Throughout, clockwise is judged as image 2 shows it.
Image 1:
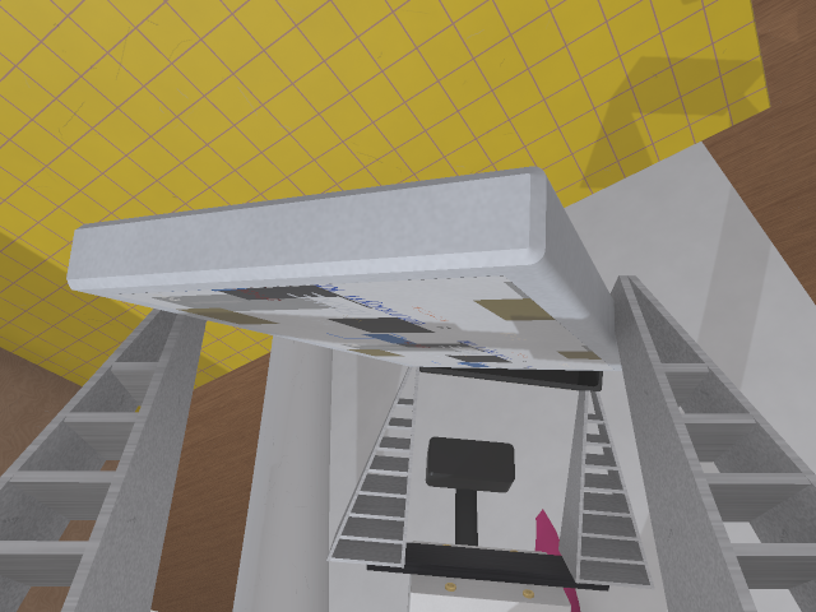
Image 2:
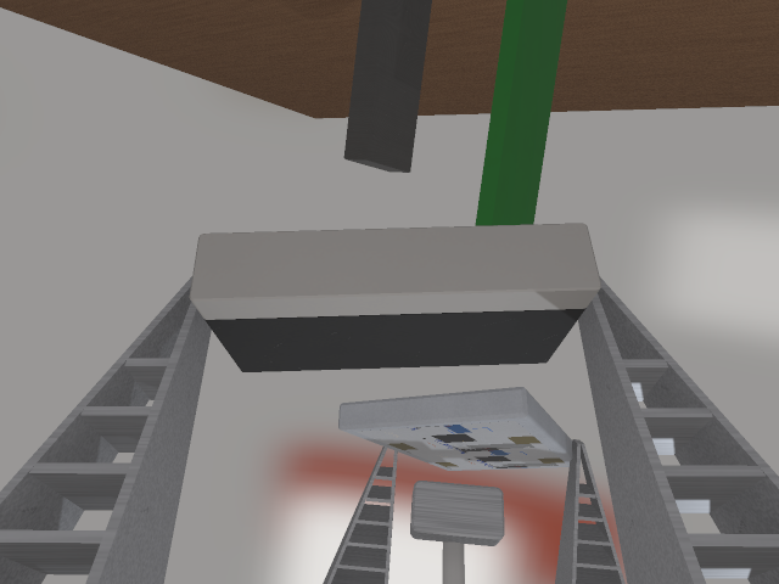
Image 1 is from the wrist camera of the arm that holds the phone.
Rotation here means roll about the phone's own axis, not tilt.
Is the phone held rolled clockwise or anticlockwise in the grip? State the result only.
anticlockwise
